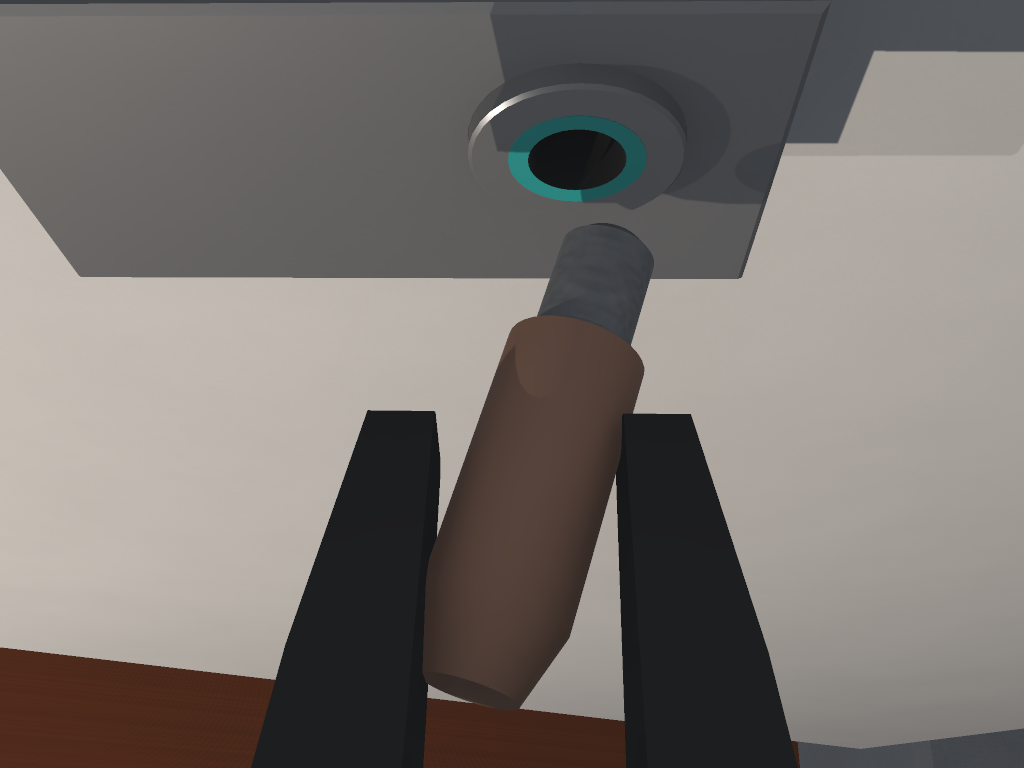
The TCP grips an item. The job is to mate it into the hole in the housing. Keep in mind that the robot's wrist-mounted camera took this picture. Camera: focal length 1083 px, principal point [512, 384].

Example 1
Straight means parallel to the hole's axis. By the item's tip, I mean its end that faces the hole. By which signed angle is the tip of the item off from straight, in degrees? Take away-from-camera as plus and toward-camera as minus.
+3°

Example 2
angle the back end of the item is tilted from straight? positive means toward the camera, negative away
+3°

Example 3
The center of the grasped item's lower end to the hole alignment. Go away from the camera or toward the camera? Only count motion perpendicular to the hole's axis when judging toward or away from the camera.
Toward

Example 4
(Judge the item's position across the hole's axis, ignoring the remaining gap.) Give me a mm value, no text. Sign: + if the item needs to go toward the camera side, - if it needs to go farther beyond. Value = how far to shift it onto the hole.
4.3

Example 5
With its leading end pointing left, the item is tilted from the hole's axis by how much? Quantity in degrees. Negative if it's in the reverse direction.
-16

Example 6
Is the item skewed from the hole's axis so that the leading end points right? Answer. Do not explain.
Yes

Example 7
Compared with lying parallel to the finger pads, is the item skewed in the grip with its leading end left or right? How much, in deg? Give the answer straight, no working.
Right, 16 degrees

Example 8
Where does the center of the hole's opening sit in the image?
[577, 160]

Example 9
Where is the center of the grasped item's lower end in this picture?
[611, 243]

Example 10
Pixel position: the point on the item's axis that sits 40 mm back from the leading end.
[497, 603]

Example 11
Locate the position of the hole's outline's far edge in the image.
[578, 189]

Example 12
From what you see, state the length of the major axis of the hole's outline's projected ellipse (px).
98 px

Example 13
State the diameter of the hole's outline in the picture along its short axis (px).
60 px

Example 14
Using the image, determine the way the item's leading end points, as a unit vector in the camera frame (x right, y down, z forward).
[0.29, -0.85, 0.44]

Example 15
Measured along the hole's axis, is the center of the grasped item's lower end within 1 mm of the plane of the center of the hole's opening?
No

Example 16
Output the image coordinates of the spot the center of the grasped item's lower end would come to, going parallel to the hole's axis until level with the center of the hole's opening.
[609, 184]
